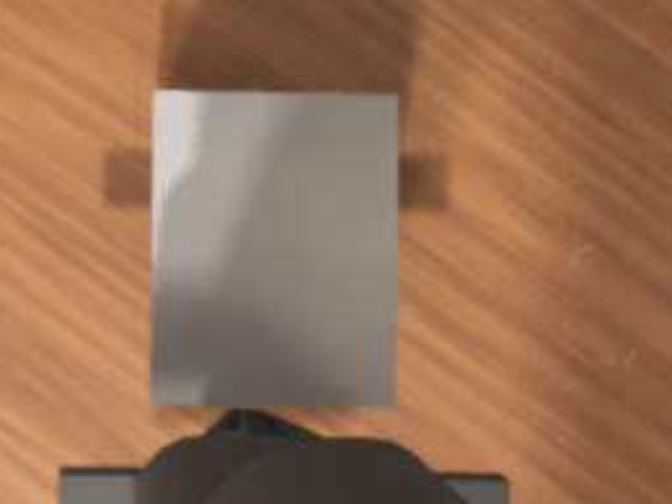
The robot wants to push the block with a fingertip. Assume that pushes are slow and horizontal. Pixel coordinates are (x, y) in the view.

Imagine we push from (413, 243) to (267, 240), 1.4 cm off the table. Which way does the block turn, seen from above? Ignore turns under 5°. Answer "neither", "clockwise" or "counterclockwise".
neither
